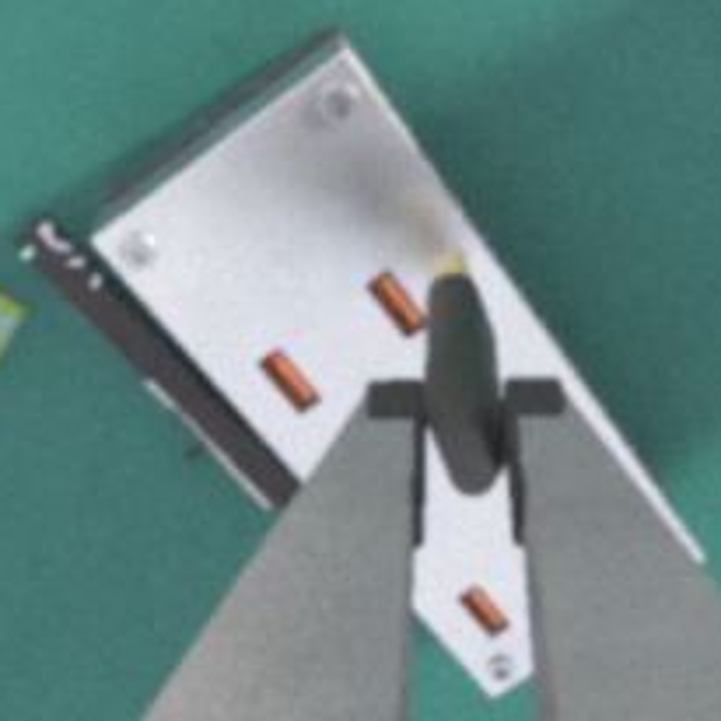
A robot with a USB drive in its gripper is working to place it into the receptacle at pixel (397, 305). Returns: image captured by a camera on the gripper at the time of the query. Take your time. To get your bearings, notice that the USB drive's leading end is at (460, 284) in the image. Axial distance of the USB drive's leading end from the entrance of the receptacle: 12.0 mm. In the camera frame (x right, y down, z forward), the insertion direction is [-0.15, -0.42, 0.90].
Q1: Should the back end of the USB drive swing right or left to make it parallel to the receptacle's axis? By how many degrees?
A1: Right, 9°

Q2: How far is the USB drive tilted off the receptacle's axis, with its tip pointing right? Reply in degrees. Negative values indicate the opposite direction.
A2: 9

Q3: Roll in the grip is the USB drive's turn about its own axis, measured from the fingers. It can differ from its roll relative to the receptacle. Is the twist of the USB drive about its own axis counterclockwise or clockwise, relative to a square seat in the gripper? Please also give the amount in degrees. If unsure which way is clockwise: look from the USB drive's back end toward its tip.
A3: Counterclockwise, 18°

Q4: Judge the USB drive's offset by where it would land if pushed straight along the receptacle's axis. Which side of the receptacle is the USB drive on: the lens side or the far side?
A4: the lens side

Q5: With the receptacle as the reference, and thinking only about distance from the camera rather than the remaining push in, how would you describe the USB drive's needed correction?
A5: Further from the camera

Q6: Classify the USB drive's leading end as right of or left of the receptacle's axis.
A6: Right

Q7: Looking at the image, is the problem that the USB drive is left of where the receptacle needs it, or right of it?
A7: It's right of it.

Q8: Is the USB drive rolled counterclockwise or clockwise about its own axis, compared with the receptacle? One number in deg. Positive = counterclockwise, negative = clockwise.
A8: -15

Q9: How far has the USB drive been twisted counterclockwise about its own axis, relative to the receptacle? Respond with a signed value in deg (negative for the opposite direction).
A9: -15

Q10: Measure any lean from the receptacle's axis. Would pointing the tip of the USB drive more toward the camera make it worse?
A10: Yes

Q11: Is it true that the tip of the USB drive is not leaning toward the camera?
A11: No
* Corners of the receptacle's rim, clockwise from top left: (363, 285), (387, 268), (430, 324), (406, 341)
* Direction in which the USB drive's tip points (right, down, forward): [-0.01, -0.52, 0.86]
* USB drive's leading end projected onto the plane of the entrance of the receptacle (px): (450, 262)
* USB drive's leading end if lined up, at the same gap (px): (404, 329)
